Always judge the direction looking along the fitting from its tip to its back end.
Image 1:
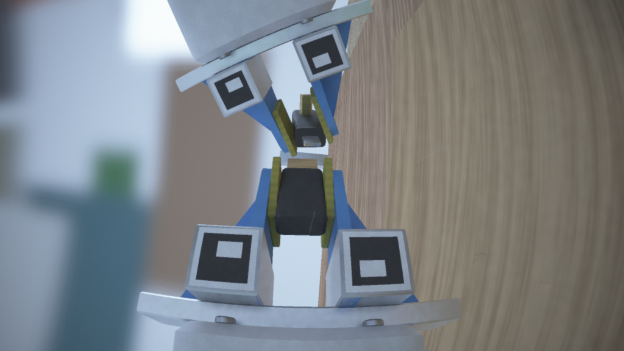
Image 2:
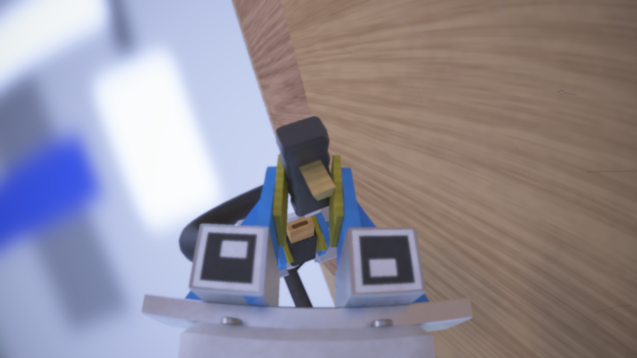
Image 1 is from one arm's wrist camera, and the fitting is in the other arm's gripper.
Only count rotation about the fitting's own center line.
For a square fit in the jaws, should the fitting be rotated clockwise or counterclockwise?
counterclockwise

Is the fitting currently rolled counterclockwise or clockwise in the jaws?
clockwise
